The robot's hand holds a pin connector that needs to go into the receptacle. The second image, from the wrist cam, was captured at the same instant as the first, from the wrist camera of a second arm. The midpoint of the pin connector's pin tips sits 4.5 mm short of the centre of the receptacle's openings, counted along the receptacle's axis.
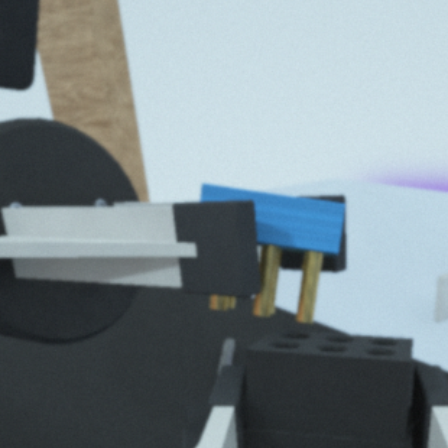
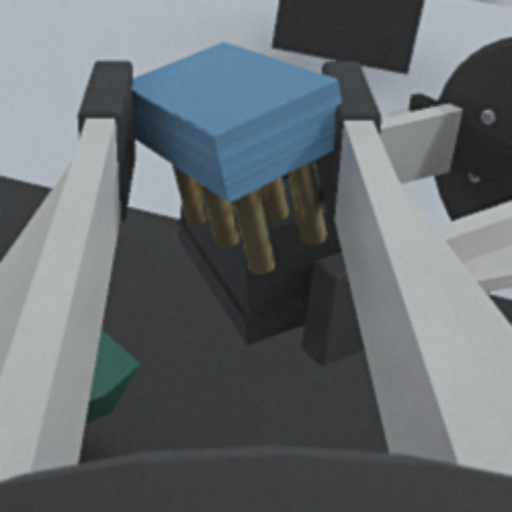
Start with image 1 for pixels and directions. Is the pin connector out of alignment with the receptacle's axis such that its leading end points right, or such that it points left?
Left
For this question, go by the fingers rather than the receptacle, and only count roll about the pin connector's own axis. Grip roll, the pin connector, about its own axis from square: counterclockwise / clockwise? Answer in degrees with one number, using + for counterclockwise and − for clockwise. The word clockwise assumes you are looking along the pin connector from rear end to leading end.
31
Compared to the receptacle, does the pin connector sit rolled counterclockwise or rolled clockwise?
Counterclockwise
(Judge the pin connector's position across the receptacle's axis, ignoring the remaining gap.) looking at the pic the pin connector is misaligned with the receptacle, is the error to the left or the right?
to the left
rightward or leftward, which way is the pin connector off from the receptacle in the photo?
leftward
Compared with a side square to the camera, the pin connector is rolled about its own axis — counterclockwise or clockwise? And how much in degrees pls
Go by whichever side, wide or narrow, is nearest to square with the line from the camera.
6° clockwise
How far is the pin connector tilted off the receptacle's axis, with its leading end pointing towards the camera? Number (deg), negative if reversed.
5
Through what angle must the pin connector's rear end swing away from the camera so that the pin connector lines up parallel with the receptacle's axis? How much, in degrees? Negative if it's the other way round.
-5
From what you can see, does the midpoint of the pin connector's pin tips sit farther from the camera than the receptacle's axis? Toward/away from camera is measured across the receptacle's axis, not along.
Yes
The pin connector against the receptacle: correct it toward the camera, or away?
toward the camera
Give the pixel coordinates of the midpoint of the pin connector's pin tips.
[263, 313]
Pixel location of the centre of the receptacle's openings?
[335, 343]
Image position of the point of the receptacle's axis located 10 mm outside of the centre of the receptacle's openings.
[337, 305]
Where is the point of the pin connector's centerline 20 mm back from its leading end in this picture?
[272, 242]
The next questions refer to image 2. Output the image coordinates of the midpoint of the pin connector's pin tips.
[252, 227]
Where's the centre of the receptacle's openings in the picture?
[262, 175]
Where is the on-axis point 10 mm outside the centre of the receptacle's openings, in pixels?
[260, 137]
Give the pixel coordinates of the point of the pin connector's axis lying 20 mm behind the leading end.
[232, 137]
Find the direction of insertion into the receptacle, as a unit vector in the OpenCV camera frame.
[0.08, 0.91, 0.41]
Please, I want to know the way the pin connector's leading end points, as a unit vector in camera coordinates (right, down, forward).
[0.21, 0.91, 0.36]
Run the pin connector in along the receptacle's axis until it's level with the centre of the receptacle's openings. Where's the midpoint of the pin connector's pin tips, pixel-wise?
[254, 245]
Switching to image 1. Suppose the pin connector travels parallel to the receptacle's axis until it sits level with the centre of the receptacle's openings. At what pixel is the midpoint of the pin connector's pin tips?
[263, 328]
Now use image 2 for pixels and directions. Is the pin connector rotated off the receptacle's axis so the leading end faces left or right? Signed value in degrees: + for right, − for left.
8
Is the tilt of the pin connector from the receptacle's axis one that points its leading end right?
Yes
